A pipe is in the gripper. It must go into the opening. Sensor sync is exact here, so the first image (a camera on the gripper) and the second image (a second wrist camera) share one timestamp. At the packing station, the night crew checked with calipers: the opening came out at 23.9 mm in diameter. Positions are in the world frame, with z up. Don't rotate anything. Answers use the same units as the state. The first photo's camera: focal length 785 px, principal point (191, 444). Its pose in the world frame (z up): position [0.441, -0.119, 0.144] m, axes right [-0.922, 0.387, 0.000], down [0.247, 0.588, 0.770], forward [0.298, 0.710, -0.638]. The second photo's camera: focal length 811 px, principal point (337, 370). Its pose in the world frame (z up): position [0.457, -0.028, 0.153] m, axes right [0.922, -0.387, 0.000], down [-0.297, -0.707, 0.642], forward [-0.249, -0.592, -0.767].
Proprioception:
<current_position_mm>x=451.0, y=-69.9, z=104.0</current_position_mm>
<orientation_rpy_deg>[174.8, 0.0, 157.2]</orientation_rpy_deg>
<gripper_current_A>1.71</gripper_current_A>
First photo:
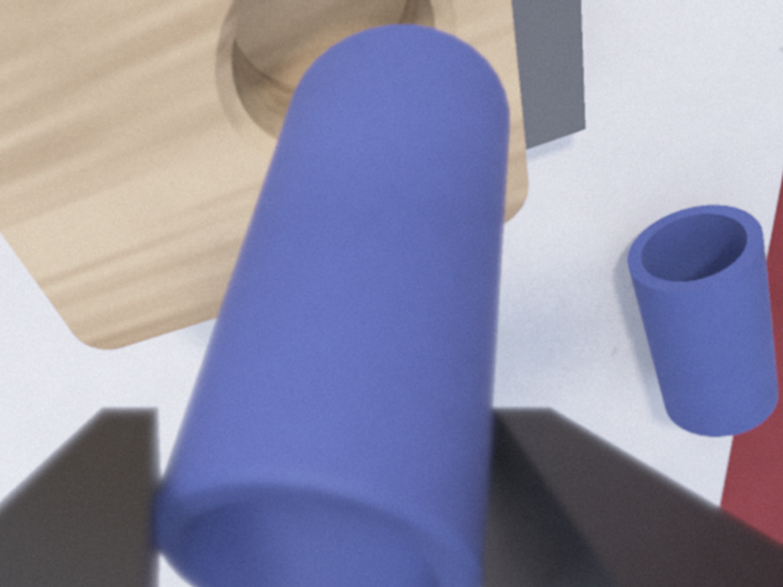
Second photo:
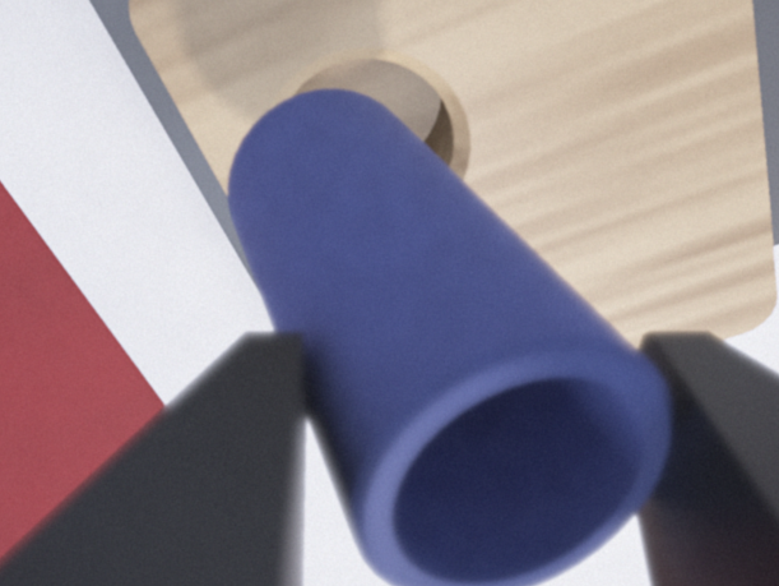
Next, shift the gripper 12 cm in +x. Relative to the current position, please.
x=120.0, y=0.0, z=0.0

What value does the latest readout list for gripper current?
1.71 A
